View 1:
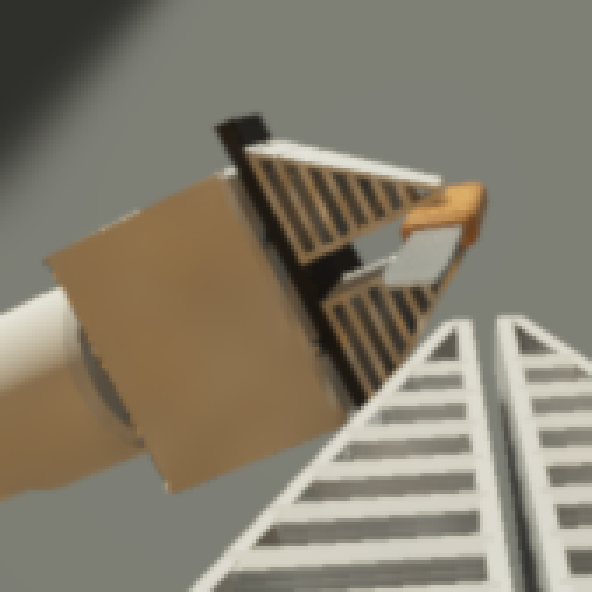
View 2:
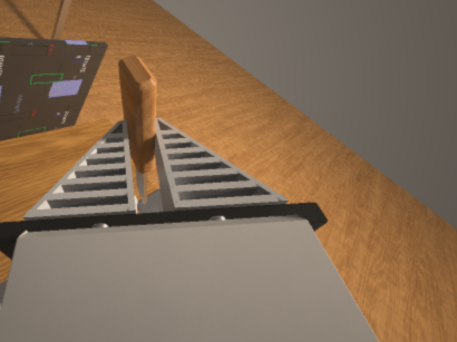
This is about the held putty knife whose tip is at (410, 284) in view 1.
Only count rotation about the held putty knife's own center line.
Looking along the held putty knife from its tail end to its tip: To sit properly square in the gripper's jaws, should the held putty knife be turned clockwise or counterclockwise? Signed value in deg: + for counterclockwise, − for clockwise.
-17.3
